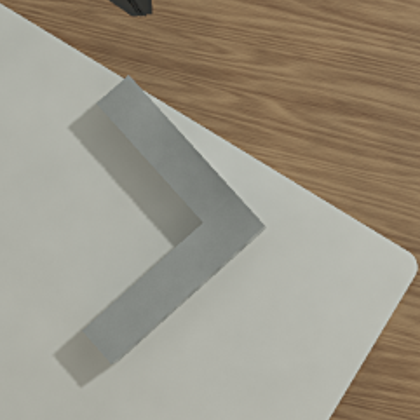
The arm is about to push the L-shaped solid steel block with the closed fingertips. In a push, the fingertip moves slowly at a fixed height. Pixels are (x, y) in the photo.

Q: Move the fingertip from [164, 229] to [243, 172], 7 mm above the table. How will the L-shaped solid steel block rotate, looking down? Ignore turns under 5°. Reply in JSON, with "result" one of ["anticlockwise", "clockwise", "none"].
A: {"result": "none"}

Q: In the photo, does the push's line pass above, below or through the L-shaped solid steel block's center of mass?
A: Through it

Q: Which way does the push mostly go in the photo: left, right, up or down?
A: right
